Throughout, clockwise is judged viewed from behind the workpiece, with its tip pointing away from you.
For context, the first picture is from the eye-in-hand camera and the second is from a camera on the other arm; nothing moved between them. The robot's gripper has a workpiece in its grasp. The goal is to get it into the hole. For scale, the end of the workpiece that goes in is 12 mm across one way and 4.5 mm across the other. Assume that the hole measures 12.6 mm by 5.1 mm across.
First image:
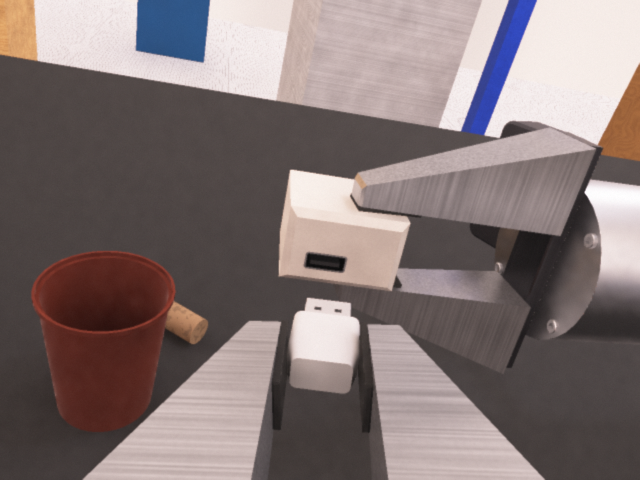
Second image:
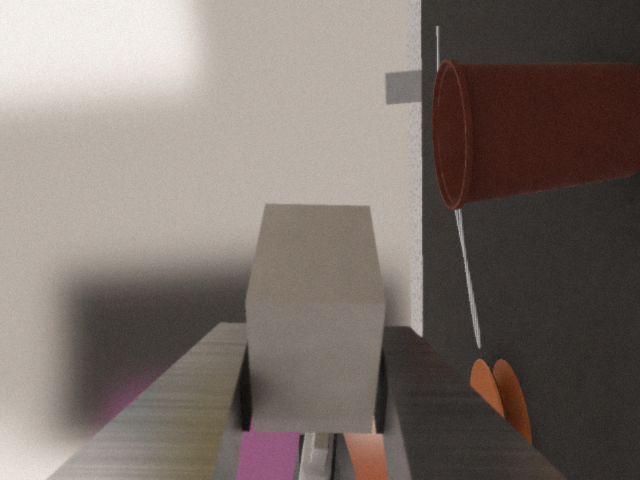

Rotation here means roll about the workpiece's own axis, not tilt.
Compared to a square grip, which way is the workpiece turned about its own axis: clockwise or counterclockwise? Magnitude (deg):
Clockwise, 5°
